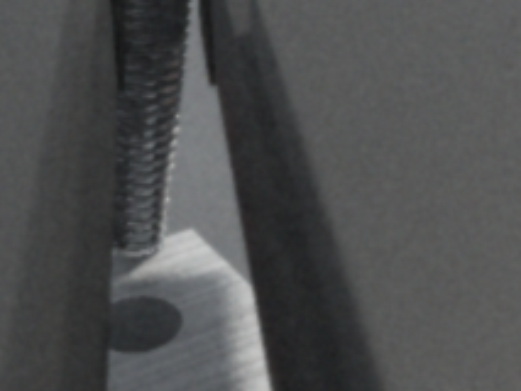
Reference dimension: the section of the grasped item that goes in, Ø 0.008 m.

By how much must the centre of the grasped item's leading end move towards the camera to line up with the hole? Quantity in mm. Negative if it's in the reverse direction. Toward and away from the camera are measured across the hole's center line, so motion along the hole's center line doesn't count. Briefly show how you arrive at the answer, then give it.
Tip at (128, 237), hole at (136, 323)
Gap along the axis ≈ 0.8 mm
Pushed straight in, it lands at (129, 243)
Its miss has a component of 79.7 px farther from the camera
Scale that way ≈ 5.53 px/mm
Offset = 79.7 / 5.53 = 14.4 mm
So: 14.4
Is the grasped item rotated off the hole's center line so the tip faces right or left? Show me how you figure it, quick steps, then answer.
Tip at (128, 237)
20 mm back along its center line: (147, 69)
If it were straight, that would be at (110, 68)
The difference has a component of 36.5 px right
At about 9.62 px/mm, that's 36.5 / 9.62 = 3.8 mm
Its top leans asin(3.8 / 20) = 11° that way, so its tip points left
So: left
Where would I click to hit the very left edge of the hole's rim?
(90, 329)
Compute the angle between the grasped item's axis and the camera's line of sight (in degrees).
58 degrees
